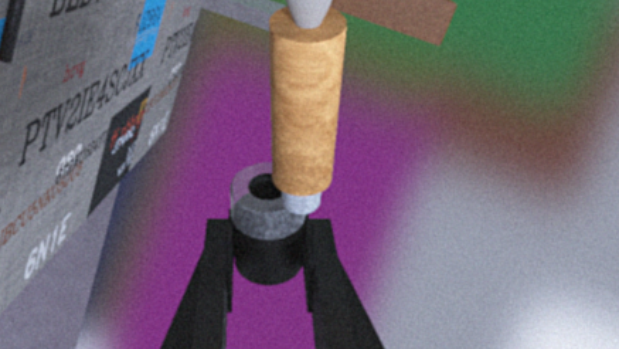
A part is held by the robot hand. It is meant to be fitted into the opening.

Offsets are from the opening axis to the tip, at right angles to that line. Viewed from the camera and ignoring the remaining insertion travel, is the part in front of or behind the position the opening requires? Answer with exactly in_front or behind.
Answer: in_front
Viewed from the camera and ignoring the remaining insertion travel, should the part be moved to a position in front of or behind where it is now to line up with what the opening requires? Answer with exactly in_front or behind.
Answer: behind
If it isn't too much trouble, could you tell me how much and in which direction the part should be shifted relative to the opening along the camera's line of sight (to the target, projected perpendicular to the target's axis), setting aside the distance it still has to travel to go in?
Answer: 8 mm away from the camera
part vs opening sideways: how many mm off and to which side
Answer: 7 mm, right
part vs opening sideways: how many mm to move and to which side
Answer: 7 mm, left
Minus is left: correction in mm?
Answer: -7 mm
